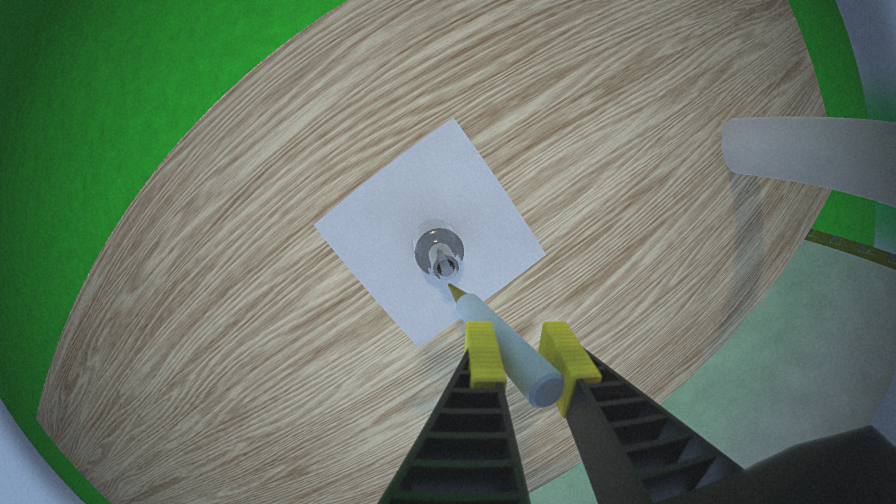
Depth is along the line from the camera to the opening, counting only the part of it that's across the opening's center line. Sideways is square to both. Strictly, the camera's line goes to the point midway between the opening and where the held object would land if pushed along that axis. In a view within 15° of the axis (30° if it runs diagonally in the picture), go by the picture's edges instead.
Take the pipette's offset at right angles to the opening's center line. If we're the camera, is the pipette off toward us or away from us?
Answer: away from us
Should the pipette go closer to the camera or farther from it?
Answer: Closer
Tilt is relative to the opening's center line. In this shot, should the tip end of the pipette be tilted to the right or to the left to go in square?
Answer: It should be tilted to the right.
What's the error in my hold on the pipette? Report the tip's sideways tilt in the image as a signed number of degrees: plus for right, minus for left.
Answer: -8°
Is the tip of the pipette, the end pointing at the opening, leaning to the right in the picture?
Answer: No
